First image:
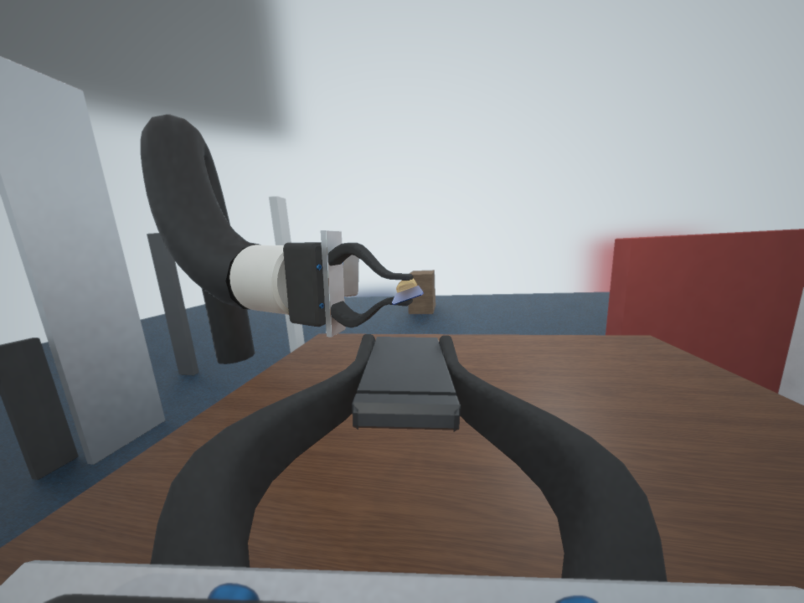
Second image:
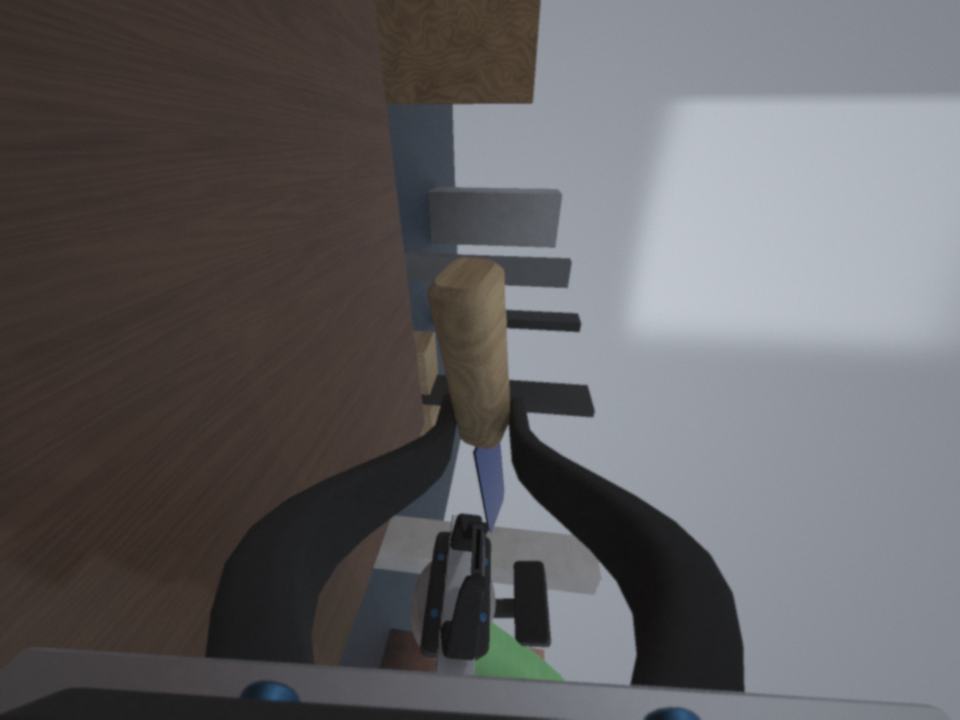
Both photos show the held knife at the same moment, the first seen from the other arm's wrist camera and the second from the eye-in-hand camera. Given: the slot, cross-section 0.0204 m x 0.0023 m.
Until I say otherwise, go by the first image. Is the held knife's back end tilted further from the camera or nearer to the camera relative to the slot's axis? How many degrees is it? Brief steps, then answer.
Tip at (407, 299)
50 mm back along its center line: (407, 292)
If it were straight, that would be at (407, 287)
The difference has a component of 4.4 px further from the camera
At about 1.35 px/mm, that's 4.4 / 1.35 = 3.3 mm
Its back end leans asin(3.3 / 50) = 4° that way, so its tip points nearer to the camera
So: 4 degrees further
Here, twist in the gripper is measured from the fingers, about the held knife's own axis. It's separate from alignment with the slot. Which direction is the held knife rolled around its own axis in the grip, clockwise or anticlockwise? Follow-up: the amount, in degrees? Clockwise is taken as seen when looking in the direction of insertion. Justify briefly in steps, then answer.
Across its tip, its midline runs from (394, 304) to (421, 294)
Square in the fingers, that would run from (393, 299) to (421, 299)
So it's rolled about 20° clockwise
So: 20 degrees clockwise
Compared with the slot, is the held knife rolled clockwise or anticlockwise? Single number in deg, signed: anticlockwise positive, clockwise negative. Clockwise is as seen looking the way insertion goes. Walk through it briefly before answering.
Across its tip, its midline runs from (394, 304) to (421, 294)
Matched to the slot, that would run from (393, 299) to (421, 299)
So it's rolled about 20° clockwise
So: -20
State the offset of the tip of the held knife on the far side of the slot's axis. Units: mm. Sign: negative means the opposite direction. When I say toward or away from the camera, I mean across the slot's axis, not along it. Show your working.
The first image: tip at (407, 299), slot at (406, 344)
The second image: tip at (497, 516), slot at (477, 547)
Let g be the gap along the axis, d the offset away from the first image's camera, and s the offset to the right in the first image
s ≈ 0.1 mm
In the first image it looks 24.5 mm out along the axis: 0.34 g - 0.94 d = 24.5
In the second image it looks 11.9 mm out along the axis: 0.31 g + 0.14 d + 0.94 s = 11.9
Solving: g = 42.9 mm, d = -10.6 mm
So: -10.6
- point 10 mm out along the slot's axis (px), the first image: (407, 337)
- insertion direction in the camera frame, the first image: [-0.02, 0.18, -0.98]
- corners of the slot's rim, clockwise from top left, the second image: (476, 528), (480, 528), (478, 568), (474, 568)
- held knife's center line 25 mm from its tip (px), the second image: (494, 491)
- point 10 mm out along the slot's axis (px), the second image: (476, 541)
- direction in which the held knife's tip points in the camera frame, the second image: [0.09, 0.74, 0.67]
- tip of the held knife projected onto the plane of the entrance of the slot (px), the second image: (496, 548)
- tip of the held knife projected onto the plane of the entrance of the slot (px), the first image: (407, 318)
